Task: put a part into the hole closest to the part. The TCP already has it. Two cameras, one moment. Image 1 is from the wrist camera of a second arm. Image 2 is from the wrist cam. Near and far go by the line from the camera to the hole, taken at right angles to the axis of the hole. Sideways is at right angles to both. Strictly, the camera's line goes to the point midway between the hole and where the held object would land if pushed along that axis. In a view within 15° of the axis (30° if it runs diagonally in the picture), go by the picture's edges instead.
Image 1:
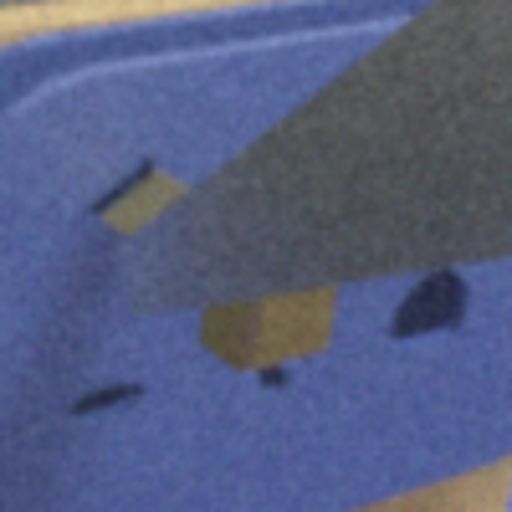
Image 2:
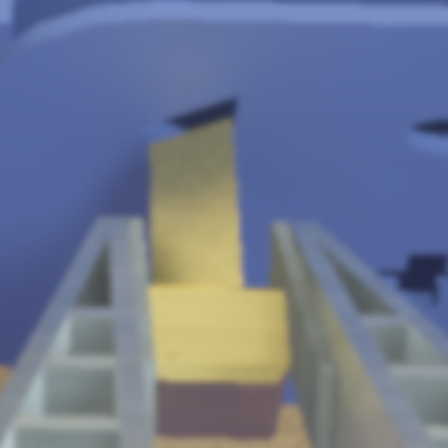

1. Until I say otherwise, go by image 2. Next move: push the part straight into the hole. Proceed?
Yes. It's lined up and straight, so guide it straight in.
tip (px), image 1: (137, 209)
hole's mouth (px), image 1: (127, 203)
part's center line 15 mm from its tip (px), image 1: (222, 264)
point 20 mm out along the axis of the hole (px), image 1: (241, 277)
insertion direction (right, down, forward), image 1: [-0.60, -0.34, 0.72]
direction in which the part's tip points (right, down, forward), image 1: [-0.60, -0.34, 0.72]
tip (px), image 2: (202, 145)
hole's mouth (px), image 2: (201, 130)
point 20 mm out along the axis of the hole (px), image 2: (209, 314)
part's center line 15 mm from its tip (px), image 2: (208, 282)
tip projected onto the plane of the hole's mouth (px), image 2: (202, 130)
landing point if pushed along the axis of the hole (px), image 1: (127, 202)
